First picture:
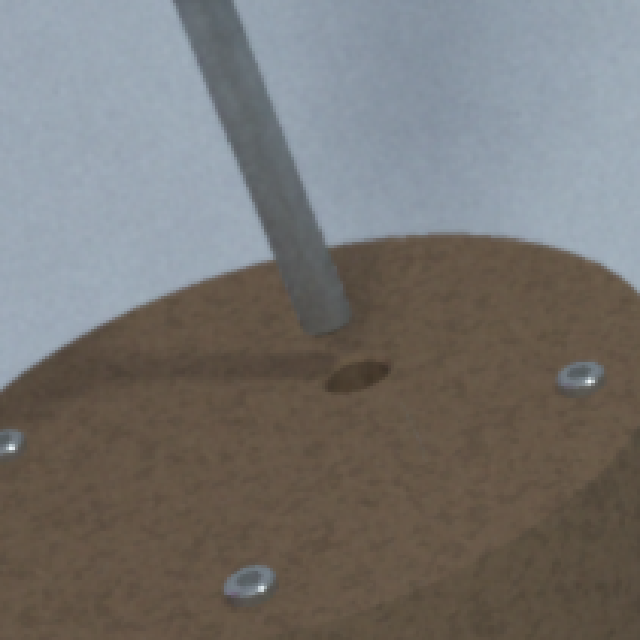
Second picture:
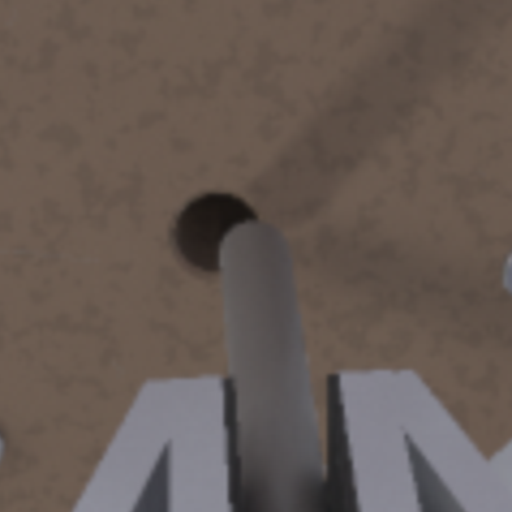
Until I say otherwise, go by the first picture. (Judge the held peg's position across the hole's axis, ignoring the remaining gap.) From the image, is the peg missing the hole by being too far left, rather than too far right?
Yes
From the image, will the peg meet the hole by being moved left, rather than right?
No
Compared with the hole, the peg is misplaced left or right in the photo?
Left
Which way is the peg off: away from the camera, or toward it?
away
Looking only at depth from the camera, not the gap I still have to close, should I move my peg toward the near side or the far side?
Toward the near side.
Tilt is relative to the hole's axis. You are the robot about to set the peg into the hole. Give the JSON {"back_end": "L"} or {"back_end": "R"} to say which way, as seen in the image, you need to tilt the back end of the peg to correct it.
{"back_end": "R"}
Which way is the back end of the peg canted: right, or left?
It's canted left.
